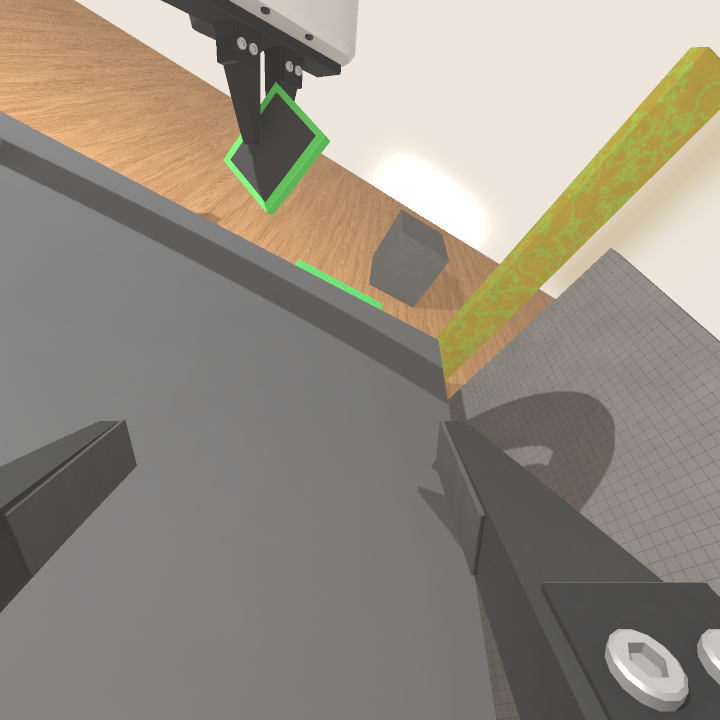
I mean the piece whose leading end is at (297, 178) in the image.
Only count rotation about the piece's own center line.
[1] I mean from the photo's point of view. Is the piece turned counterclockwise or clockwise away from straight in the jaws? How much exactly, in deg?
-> 17° clockwise
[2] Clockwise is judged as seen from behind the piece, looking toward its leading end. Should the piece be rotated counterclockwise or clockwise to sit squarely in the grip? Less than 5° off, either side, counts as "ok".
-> Clockwise
